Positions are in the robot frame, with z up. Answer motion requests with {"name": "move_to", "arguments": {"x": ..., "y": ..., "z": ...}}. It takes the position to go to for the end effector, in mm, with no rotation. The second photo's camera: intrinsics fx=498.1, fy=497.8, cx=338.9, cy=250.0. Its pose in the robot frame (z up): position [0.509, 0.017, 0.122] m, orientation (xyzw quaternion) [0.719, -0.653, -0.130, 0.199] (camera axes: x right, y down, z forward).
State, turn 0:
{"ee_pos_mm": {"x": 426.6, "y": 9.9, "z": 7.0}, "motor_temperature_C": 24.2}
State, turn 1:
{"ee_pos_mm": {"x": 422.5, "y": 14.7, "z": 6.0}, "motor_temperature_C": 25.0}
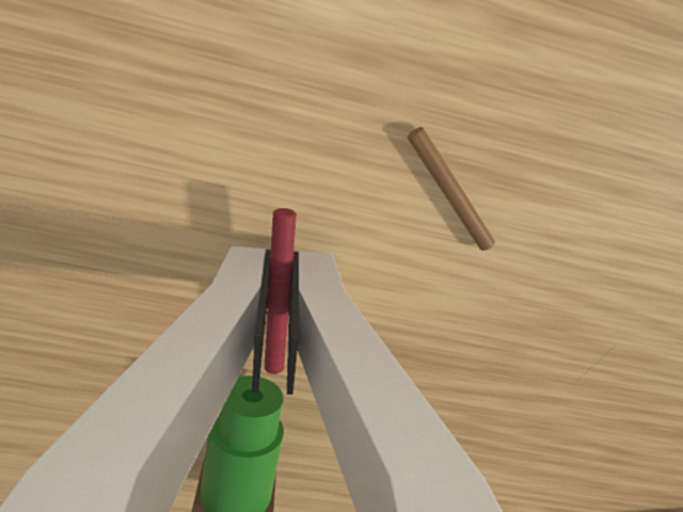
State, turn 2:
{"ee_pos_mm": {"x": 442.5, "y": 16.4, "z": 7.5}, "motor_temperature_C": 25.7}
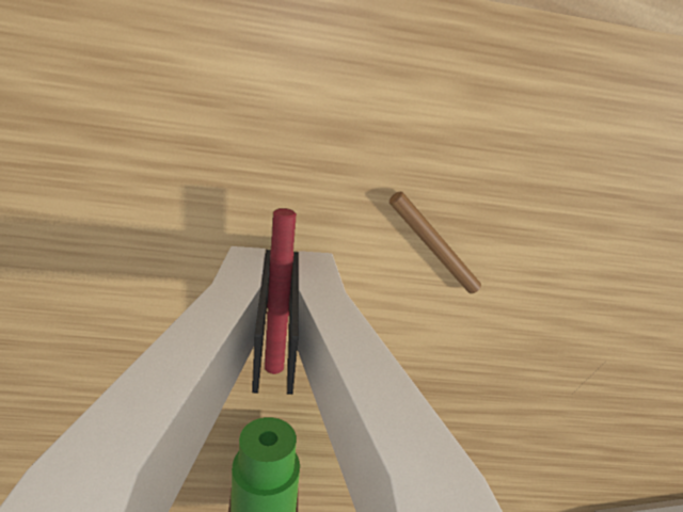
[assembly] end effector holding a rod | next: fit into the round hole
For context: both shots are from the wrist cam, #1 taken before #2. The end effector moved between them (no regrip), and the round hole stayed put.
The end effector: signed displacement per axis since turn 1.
{"x": 20.0, "y": 1.7, "z": 1.5}
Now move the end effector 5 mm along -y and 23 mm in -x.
{"name": "move_to", "arguments": {"x": 419.5, "y": 11.4, "z": 7.5}}
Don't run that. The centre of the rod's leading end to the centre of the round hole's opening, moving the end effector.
{"name": "move_to", "arguments": {"x": 414.6, "y": 16.7, "z": 6.9}}
